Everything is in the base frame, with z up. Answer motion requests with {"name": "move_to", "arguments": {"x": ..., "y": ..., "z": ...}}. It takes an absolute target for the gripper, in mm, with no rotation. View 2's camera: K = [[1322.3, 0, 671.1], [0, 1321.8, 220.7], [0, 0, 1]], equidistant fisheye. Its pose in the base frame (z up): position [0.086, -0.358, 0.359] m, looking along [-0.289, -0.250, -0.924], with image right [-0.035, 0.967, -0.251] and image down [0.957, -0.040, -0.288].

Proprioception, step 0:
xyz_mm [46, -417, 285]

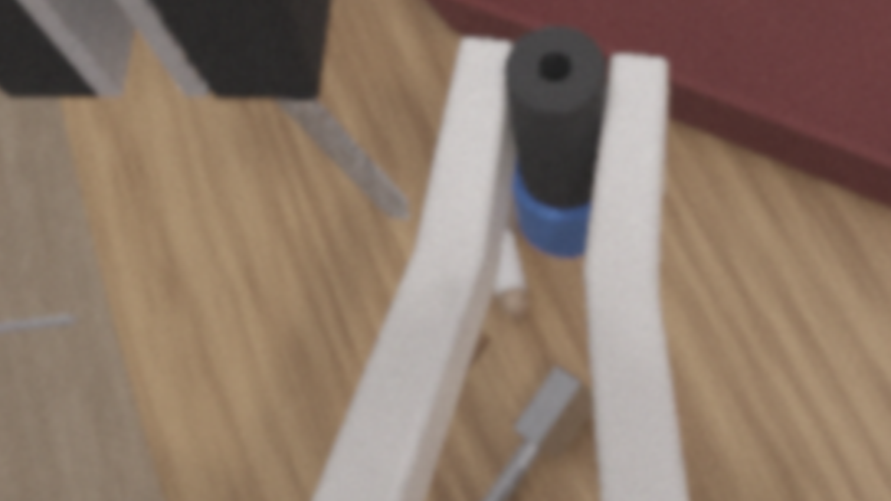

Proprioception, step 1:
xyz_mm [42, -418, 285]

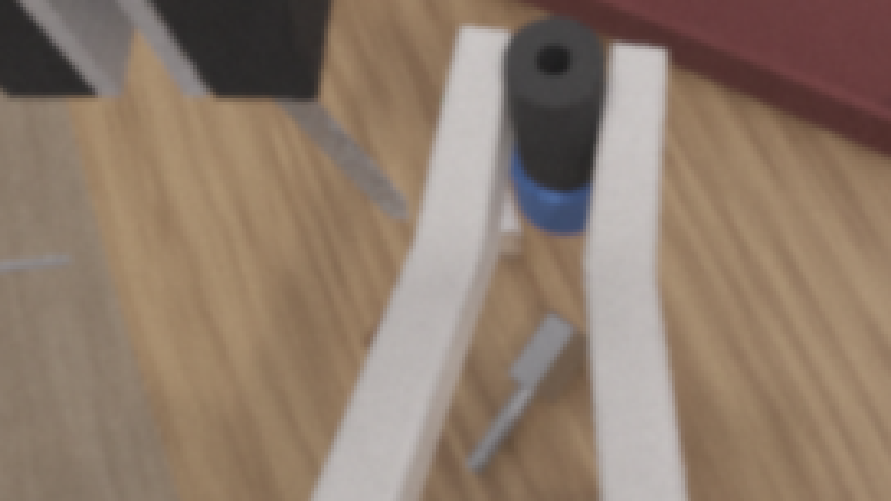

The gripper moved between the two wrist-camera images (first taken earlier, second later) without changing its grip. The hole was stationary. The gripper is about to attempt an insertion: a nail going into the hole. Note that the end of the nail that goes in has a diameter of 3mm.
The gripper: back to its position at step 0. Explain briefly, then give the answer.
Now at [42, -418, 285]
Move by [4, 1, 0]
x: 42 + 4 = 46
y: -418 + 1 = -417
z: 285 + 0 = 285
Answer: {"name": "move_to", "arguments": {"x": 46, "y": -417, "z": 285}}
